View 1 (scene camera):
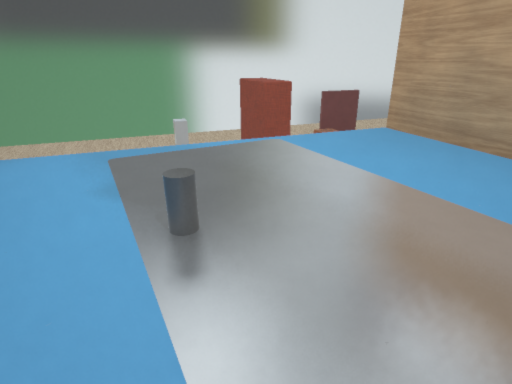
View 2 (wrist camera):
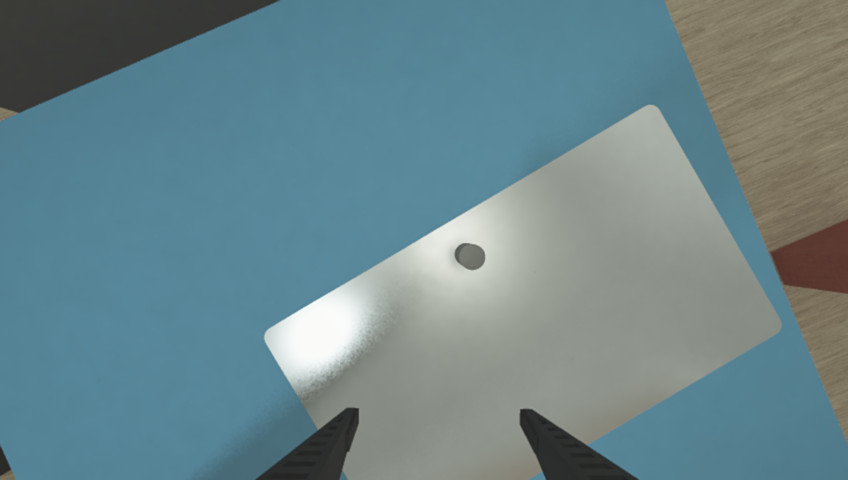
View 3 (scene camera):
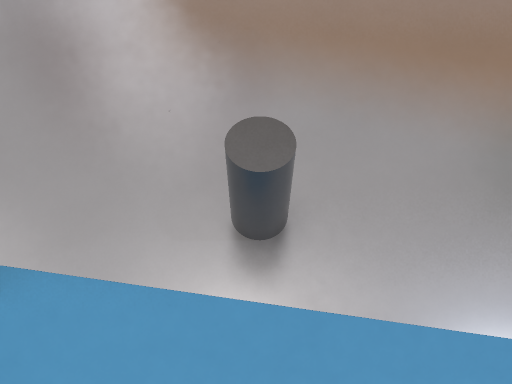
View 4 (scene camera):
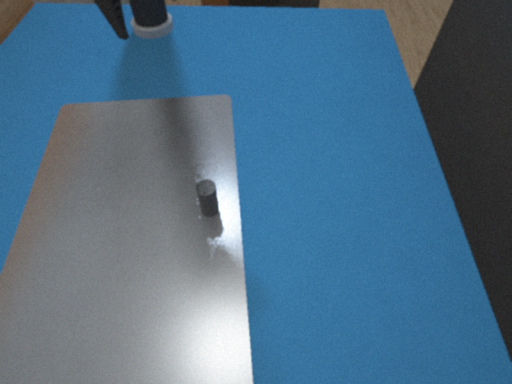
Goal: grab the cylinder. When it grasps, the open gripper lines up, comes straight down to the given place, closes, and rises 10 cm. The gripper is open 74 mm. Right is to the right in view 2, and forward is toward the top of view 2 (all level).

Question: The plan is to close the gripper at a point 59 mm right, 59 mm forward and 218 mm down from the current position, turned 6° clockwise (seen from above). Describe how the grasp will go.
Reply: It's held firmly, and lifts cleanly.
